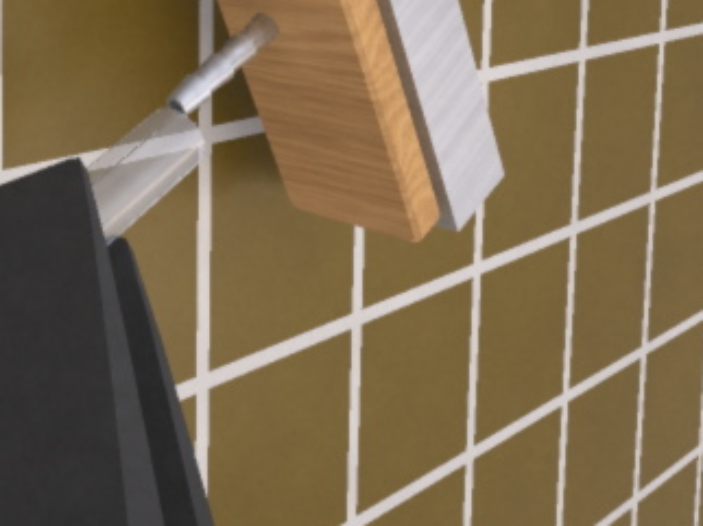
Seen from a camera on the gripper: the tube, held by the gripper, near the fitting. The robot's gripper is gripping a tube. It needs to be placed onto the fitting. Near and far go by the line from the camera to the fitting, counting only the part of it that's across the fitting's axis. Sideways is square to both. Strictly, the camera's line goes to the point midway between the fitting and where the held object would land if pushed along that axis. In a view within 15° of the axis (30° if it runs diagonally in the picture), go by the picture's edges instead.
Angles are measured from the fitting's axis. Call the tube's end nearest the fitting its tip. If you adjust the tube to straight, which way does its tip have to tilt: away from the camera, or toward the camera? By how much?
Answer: Toward the camera, 10 degrees
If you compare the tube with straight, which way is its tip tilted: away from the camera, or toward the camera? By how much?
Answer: Away from the camera, 10 degrees
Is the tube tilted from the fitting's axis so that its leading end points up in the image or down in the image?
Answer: down
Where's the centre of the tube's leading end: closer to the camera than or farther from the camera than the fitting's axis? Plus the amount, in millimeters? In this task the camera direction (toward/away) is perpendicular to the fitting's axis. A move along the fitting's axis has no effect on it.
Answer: closer, 3.3 mm
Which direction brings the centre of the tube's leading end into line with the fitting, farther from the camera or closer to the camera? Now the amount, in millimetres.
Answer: farther, 3.3 mm
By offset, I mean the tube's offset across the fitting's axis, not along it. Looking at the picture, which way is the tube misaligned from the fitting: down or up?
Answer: Down
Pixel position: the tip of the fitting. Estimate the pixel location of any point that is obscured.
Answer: [175, 107]
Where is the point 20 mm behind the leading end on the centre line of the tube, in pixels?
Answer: [105, 198]
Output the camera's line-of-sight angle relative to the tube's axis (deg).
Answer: 50°
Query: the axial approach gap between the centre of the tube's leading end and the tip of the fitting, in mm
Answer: 5.5 mm
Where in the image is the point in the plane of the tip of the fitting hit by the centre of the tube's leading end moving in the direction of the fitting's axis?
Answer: [198, 117]
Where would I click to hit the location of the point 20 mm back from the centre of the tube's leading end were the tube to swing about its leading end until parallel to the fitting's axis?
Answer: [99, 208]
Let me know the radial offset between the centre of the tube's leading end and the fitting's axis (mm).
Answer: 5.1 mm
